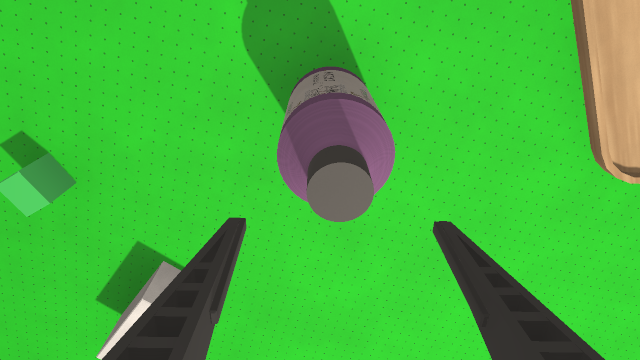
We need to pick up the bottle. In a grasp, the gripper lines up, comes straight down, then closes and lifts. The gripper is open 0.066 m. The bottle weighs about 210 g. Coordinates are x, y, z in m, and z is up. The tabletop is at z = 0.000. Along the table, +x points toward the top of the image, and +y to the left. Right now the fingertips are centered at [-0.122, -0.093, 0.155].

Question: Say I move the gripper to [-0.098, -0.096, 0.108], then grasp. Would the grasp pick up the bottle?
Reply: No.

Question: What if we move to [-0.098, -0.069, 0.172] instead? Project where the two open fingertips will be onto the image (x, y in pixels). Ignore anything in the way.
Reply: [146, 184] and [378, 188]

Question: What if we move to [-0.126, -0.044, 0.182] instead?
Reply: [65, 285] and [291, 289]
